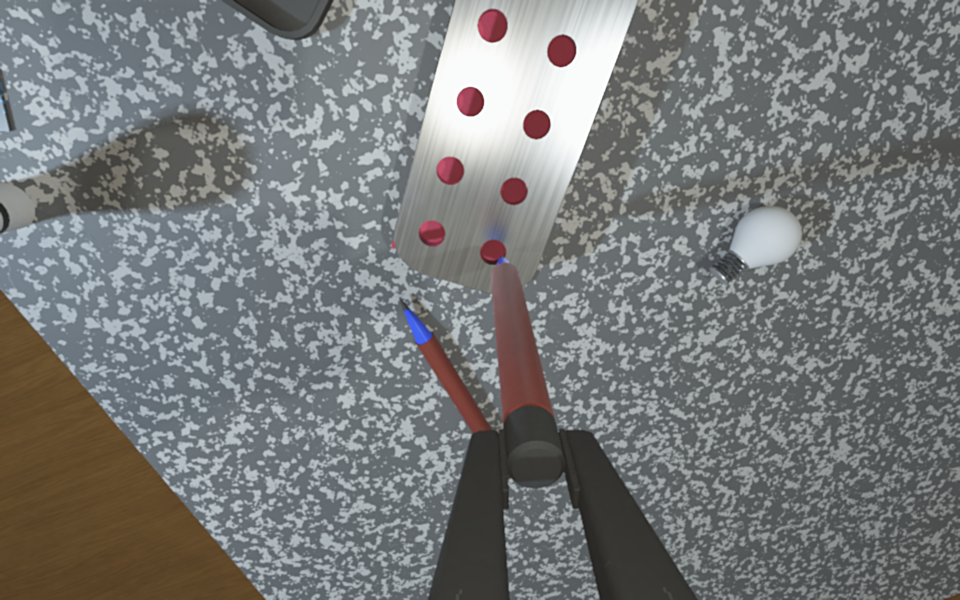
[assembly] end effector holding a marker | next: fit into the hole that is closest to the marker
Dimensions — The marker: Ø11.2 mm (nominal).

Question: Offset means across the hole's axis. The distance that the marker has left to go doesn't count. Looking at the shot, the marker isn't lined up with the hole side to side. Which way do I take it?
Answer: Left

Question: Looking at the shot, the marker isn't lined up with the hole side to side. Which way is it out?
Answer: Right
